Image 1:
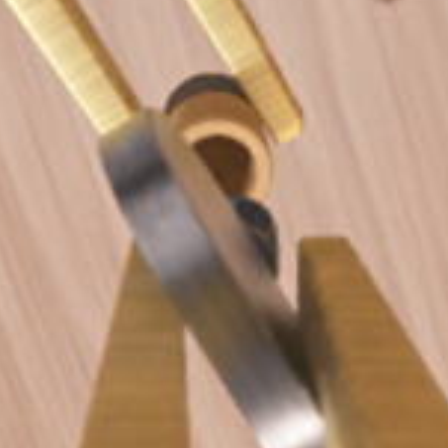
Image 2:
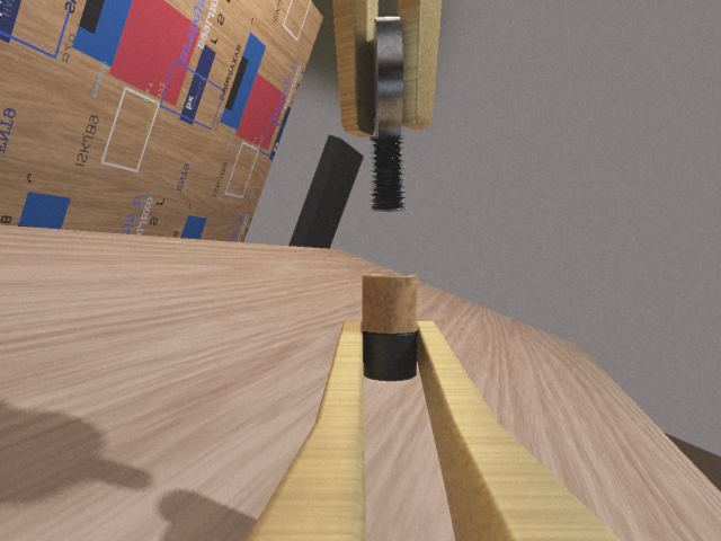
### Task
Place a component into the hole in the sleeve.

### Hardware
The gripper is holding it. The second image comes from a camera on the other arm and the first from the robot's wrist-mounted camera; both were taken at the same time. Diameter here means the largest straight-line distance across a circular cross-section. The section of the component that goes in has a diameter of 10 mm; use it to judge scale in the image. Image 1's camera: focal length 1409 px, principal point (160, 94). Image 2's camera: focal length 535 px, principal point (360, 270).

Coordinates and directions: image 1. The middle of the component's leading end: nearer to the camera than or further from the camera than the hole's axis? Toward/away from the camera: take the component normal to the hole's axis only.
further
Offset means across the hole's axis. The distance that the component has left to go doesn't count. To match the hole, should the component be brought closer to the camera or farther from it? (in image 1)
Closer
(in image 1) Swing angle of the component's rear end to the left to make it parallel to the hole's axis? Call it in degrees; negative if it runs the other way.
-2.7
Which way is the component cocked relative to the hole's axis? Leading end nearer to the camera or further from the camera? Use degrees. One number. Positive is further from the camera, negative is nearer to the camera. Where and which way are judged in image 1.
10.2
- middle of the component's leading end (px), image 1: (239, 234)
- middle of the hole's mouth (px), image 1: (218, 172)
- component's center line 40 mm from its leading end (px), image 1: (231, 312)
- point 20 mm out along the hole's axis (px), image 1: (224, 223)
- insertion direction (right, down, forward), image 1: [0.00, -0.25, 0.97]
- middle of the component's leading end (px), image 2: (388, 210)
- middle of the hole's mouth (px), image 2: (389, 274)
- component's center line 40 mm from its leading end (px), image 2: (385, 56)
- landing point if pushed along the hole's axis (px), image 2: (388, 274)
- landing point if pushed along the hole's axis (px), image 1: (231, 188)
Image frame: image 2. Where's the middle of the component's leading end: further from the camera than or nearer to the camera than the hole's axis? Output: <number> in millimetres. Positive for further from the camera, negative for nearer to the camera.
2.9
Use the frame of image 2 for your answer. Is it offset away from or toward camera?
Away
